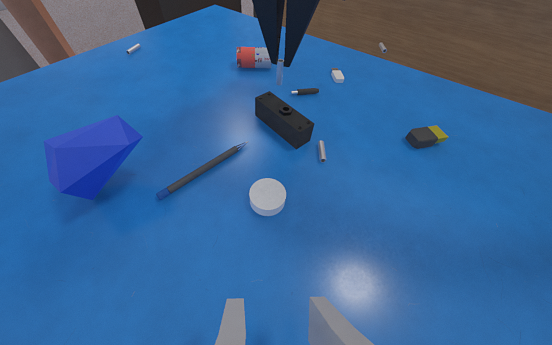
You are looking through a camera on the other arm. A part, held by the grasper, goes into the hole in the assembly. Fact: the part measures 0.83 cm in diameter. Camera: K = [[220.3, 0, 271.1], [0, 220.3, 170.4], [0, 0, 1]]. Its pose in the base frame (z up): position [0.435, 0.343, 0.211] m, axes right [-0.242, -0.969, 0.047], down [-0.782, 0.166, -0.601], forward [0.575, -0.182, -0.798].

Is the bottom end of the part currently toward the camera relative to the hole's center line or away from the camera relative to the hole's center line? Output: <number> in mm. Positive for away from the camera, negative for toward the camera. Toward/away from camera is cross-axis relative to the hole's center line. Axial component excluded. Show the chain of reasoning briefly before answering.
Bottom at (279, 83), hole at (286, 108)
Gap along the axis ≈ 12.9 mm
Pushed straight in, it lands at (278, 92)
Its miss has a component of 15.5 px away from the camera
Scale that way ≈ 0.45 px/mm
Offset = 15.5 / 0.45 = 34.4 mm
Answer: 34.4
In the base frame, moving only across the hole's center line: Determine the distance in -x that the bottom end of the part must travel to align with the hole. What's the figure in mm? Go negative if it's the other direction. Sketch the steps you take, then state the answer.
Move right ≈ 12.3 mm, along [-0.33, -0.94, 0.00]
Move away from the camera ≈ -34.1 mm, along [0.94, -0.33, 0.00]
x: 12.3 × -0.33 + -34.1 × 0.94 = -36.1 mm
Answer: 36.1
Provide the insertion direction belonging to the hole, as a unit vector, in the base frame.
[0.00, 0.00, -1.00]
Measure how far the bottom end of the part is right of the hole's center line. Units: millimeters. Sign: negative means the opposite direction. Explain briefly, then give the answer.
Bottom at (279, 83), hole at (286, 108)
Gap along the axis ≈ 12.9 mm
Pushed straight in, it lands at (278, 92)
Its miss has a component of 9.3 px left
Scale that way ≈ 0.75 px/mm
Offset = 9.3 / 0.75 = 12.4 mm
Answer: -12.4
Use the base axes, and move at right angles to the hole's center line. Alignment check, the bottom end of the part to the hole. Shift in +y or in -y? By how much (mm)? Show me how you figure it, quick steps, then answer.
Move right ≈ 12.3 mm, along [-0.33, -0.94, 0.00]
Move away from the camera ≈ -34.1 mm, along [0.94, -0.33, 0.00]
y: 12.3 × -0.94 + -34.1 × -0.33 = -0.3 mm
Answer: -y, 0.3 mm
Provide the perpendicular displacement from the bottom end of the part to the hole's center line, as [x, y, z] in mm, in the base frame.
[-36.2, -0.5, 0.0]
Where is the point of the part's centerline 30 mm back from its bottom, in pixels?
(280, 61)
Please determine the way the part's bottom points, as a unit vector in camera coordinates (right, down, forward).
[-0.05, 0.60, 0.80]
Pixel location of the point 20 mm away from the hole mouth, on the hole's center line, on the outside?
(287, 94)
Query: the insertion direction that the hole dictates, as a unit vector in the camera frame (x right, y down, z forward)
[-0.05, 0.60, 0.80]
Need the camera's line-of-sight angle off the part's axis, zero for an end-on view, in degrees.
59 degrees
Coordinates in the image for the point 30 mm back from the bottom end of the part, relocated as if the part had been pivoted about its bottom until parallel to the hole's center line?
(280, 61)
